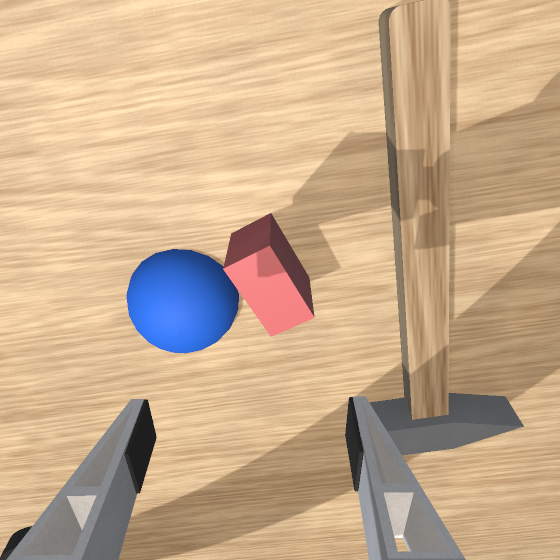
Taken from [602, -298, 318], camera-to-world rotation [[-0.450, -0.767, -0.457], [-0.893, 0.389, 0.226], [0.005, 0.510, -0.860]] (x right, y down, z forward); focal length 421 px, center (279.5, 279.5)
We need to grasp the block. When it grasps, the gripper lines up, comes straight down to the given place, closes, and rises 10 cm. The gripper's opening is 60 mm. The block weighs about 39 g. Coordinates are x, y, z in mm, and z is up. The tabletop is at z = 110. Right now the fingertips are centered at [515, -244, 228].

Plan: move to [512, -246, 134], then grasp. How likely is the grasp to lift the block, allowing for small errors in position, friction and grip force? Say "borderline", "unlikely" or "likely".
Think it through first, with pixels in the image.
Open fingertips: [208, 272] and [327, 271]
Their height above the table: 24 mm
Way in: clear.
The fingers overlap it by 15 mm from their tips.
Width at the pads: 28 mm
Once gripped, the pads press on it head-on.
Weight: about 39 g
Center of mass: [271, 273], 4 mm horizontally from the middle of where it's gripped
The pads can hold that.
Answer: likely
